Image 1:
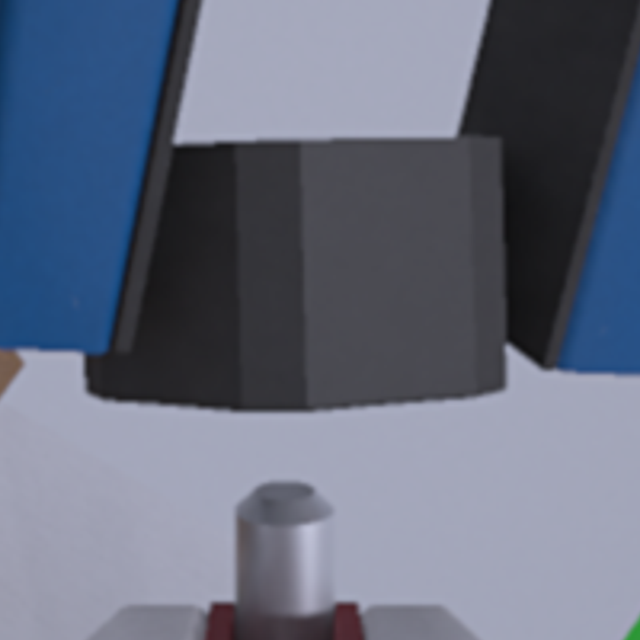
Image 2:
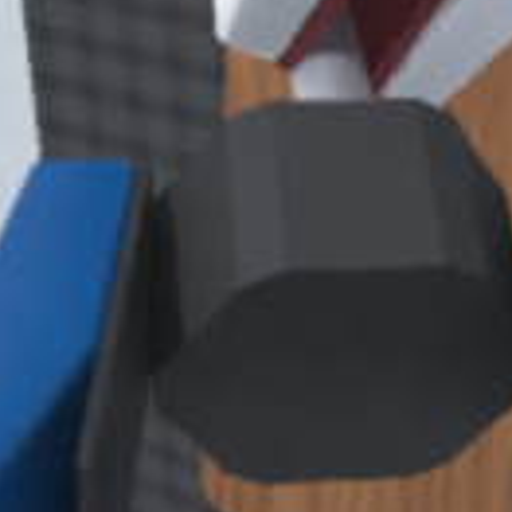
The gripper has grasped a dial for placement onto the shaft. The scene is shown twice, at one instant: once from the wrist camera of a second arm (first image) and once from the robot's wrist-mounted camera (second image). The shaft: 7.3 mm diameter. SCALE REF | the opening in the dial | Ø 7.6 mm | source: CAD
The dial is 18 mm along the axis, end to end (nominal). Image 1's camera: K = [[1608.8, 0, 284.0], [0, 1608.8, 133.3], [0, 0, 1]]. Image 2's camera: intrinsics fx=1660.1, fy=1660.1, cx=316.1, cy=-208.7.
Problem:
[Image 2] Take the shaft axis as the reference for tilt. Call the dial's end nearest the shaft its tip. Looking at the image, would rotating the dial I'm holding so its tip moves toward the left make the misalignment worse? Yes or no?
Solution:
No
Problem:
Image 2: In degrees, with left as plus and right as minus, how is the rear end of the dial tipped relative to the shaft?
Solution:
+3°
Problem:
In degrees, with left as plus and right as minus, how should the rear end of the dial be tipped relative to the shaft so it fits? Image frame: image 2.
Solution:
-3°
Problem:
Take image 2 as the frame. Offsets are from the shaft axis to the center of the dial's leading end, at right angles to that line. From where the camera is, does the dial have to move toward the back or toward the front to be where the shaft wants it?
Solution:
front
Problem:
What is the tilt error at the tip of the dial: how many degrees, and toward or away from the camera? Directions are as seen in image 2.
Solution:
7° toward the camera
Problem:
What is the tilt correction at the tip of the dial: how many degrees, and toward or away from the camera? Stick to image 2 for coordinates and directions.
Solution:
7° away from the camera
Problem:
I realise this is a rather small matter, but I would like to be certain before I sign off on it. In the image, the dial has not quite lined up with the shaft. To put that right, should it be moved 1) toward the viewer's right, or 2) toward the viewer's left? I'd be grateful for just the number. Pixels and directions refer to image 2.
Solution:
1
